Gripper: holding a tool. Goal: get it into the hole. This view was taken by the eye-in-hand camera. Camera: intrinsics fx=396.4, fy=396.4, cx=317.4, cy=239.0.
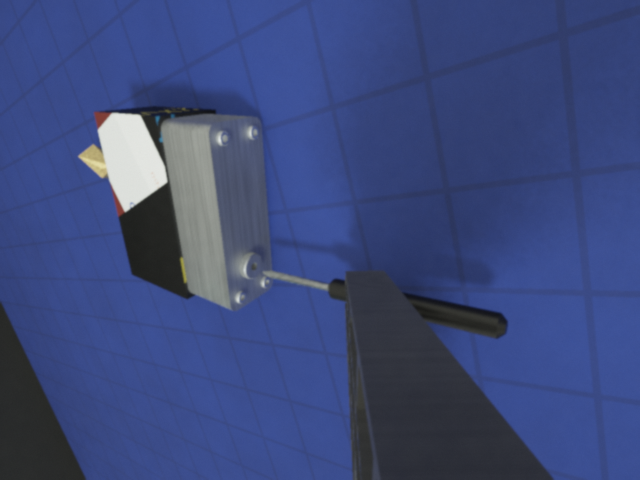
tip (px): [262, 272]
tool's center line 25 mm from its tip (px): [313, 283]
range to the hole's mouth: 16.4 cm
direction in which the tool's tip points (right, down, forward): [-0.82, -0.12, 0.56]
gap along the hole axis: 6.2 mm
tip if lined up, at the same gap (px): [265, 270]
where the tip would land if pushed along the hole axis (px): [251, 268]

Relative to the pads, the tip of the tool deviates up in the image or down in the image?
down

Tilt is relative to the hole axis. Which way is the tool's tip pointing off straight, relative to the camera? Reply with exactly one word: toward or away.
away

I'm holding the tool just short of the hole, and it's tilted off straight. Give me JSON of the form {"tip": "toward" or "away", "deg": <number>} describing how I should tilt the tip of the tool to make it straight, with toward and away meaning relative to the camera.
{"tip": "toward", "deg": 3.2}

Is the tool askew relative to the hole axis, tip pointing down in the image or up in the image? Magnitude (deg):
down, 4.5°

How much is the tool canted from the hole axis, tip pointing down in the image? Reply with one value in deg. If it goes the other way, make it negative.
4.5

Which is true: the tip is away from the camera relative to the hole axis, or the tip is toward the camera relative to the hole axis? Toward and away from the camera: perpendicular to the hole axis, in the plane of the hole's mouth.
toward
